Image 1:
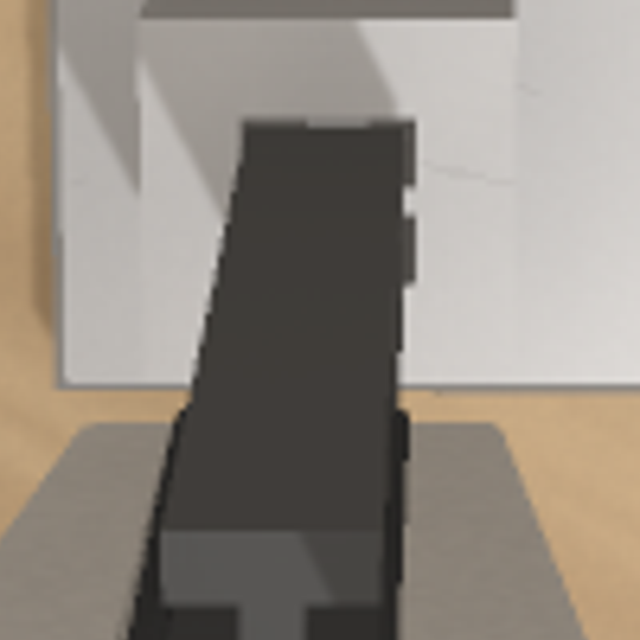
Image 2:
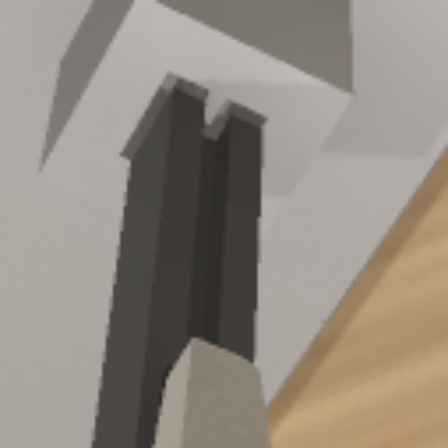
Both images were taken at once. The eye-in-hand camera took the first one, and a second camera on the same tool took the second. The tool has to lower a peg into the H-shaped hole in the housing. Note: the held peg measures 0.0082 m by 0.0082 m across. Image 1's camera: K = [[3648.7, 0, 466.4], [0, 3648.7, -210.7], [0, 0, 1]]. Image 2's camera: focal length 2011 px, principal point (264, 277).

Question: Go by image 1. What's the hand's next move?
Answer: It's lined up and straight, so guide it straight in.
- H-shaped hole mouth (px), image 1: (328, 201)
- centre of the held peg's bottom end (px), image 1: (325, 204)
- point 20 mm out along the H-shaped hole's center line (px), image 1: (312, 331)
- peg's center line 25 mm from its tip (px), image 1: (304, 372)
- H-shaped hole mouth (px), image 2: (193, 136)
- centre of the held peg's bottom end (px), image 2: (196, 145)
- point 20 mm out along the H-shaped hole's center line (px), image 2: (180, 279)
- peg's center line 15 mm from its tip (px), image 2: (187, 251)
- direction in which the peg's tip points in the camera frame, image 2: [0.02, -0.59, 0.81]
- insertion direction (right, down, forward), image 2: [0.02, -0.59, 0.81]
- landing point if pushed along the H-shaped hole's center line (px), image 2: (197, 137)
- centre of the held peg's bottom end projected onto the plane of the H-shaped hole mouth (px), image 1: (326, 196)
